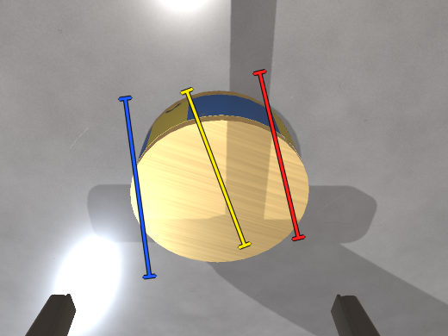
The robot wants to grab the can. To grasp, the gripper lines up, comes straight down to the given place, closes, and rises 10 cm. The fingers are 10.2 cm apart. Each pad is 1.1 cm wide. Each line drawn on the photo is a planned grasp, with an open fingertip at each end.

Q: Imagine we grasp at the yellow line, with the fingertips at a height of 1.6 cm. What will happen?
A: It's held firmly, and lifts cleanly.
